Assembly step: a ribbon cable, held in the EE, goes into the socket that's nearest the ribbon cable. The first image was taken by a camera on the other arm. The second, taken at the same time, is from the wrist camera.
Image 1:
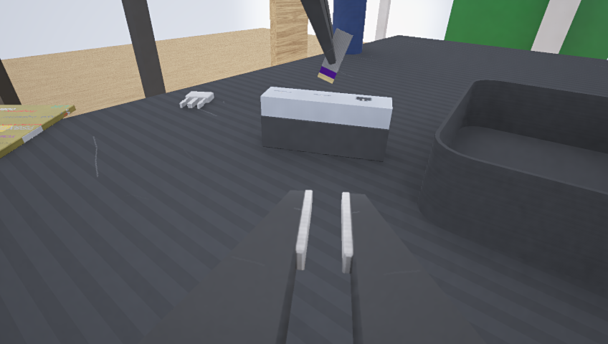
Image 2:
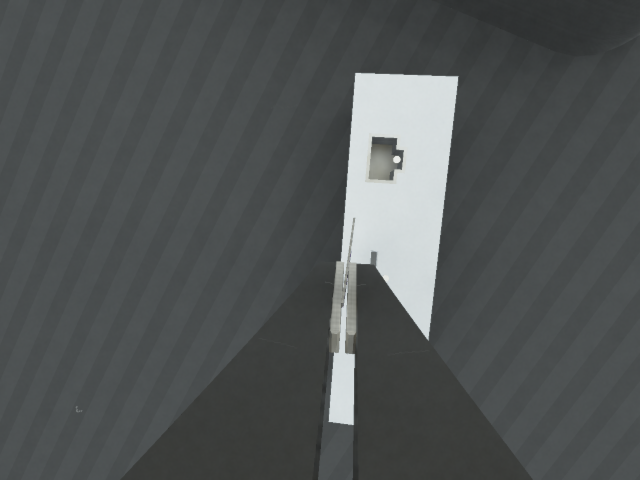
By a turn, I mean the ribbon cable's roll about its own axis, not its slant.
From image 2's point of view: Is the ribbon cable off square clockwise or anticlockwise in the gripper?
clockwise
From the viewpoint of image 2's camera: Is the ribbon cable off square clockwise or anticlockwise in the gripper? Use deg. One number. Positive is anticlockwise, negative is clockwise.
-5
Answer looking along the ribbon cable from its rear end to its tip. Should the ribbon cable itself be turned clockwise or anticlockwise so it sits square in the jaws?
anticlockwise
